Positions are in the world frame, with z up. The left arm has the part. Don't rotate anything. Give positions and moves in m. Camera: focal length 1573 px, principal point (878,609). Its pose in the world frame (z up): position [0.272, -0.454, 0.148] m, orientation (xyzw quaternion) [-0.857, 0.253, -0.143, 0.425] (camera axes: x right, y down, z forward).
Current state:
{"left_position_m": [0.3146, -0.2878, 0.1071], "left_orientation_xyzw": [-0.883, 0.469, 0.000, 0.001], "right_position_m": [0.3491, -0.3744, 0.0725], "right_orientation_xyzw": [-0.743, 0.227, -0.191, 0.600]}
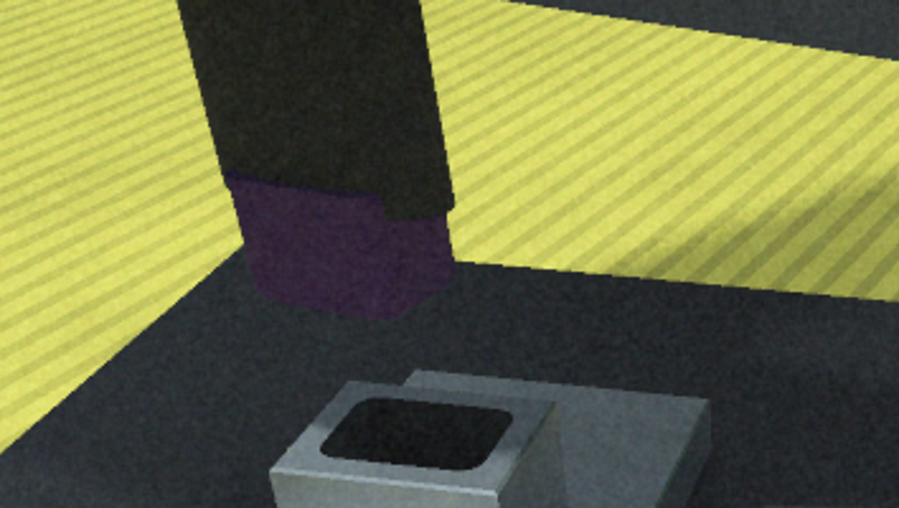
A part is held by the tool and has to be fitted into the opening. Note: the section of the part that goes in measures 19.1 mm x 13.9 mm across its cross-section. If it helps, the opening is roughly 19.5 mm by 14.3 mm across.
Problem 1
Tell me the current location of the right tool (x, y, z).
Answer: [0.3491, -0.3744, 0.0725]

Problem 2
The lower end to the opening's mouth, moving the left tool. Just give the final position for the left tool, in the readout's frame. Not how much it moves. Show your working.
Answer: Now at [0.3146, -0.2878, 0.1071]
Move by [0.0023, -0.0055, -0.0167]
x: 0.3146 + 0.0023 = 0.3169
y: -0.2878 - 0.0055 = -0.2933
z: 0.1071 - 0.0167 = 0.0904
Answer: [0.3169, -0.2933, 0.0904]
